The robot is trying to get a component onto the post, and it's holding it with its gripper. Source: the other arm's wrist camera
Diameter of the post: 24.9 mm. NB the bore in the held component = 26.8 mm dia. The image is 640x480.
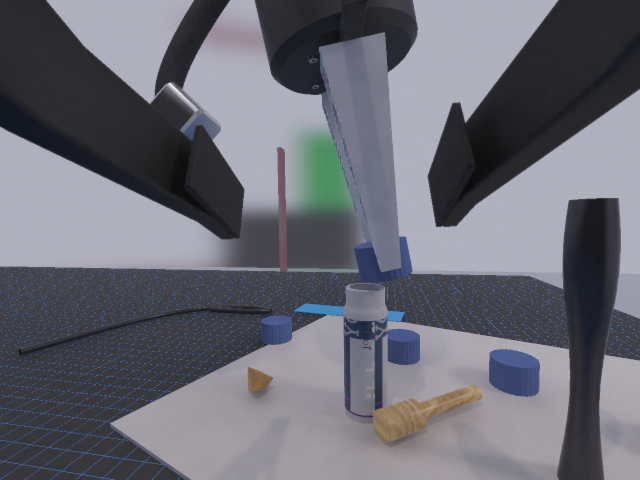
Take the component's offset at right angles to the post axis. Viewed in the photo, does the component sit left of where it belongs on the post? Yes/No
No

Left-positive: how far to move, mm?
13.1 mm

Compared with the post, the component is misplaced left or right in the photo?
Right

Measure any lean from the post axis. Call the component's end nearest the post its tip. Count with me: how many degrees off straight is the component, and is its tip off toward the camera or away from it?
4 degrees, away from the camera.

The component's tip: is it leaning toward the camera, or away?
away

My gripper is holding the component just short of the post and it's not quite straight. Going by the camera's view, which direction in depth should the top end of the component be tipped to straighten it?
Away from the camera

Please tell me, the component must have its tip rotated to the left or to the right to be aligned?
To the left.

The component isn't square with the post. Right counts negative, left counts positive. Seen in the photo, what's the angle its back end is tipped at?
11°
